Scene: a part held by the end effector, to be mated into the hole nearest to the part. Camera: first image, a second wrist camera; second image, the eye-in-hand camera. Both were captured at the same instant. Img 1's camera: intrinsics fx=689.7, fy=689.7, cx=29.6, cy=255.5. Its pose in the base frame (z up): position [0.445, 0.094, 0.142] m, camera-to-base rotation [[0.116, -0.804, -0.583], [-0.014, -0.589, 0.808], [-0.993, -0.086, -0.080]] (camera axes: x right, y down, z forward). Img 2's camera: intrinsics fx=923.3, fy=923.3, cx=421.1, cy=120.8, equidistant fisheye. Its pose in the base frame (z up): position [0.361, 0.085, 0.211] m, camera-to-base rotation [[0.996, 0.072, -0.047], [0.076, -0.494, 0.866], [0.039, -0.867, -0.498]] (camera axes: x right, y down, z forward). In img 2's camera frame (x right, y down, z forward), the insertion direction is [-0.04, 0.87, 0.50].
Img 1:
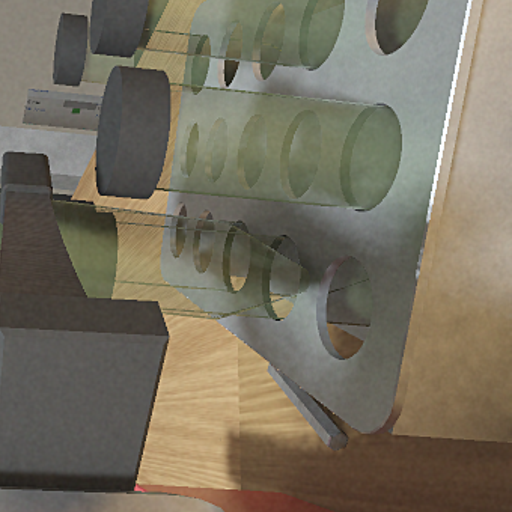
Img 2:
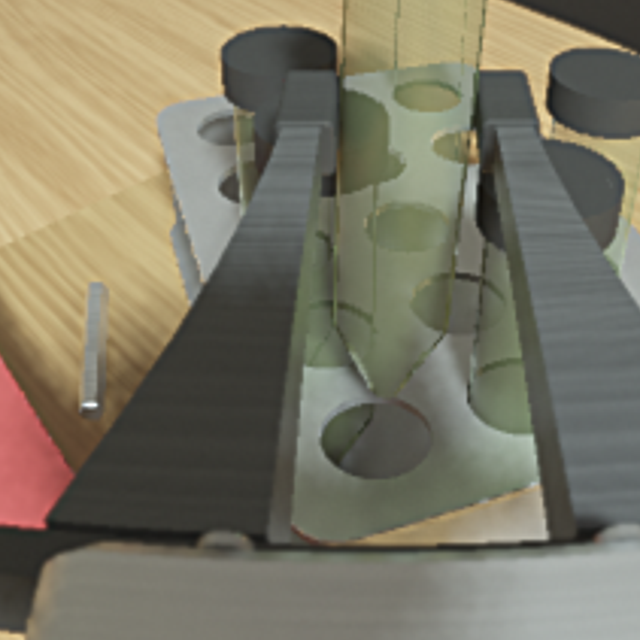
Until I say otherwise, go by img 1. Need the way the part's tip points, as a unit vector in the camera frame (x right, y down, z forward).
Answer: [0.99, 0.12, 0.10]
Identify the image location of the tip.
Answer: (303, 280)
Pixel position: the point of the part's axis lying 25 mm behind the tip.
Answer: (206, 269)
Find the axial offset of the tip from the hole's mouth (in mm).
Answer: 7.4
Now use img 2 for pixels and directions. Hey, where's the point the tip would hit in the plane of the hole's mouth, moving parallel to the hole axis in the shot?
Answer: (385, 411)
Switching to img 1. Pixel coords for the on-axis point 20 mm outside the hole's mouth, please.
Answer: (262, 300)
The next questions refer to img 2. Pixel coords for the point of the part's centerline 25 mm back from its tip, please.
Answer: (391, 305)
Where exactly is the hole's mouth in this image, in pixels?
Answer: (375, 435)
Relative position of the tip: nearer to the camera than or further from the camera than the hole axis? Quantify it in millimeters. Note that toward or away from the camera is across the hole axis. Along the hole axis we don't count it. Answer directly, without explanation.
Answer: 7.6 mm further
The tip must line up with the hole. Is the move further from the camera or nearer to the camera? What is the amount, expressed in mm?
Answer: 7.6 mm nearer
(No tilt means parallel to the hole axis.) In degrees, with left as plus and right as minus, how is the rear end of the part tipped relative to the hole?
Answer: -2.1°
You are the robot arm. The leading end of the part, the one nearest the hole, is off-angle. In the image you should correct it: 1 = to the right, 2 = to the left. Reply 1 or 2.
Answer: 1
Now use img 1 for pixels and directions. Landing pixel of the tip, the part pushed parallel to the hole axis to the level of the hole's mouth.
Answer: (332, 283)
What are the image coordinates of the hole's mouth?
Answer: (342, 307)
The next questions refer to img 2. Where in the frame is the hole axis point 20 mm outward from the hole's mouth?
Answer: (376, 374)
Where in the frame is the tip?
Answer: (385, 389)
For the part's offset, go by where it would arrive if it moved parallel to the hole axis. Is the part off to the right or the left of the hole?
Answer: It's off to the right.
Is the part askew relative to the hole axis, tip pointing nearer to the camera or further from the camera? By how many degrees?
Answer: 0.2° nearer
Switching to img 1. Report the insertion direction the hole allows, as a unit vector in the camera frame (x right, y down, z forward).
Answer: [0.99, 0.09, 0.08]
